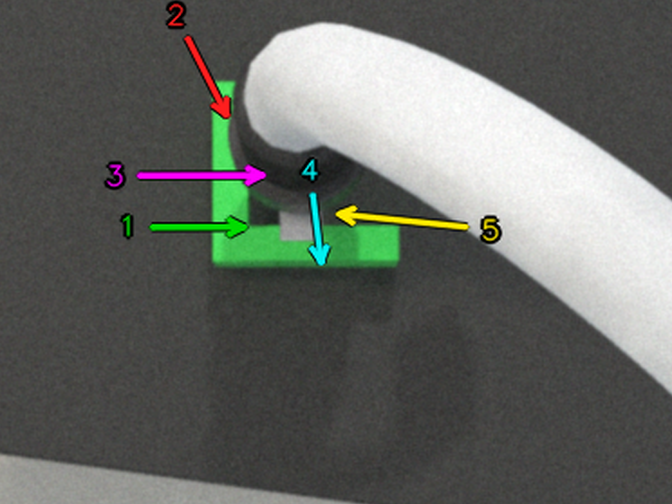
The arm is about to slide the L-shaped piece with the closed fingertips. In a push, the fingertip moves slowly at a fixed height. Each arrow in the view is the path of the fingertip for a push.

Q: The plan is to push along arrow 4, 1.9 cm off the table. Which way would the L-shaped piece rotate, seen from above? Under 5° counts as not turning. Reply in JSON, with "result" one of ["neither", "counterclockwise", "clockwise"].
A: {"result": "clockwise"}
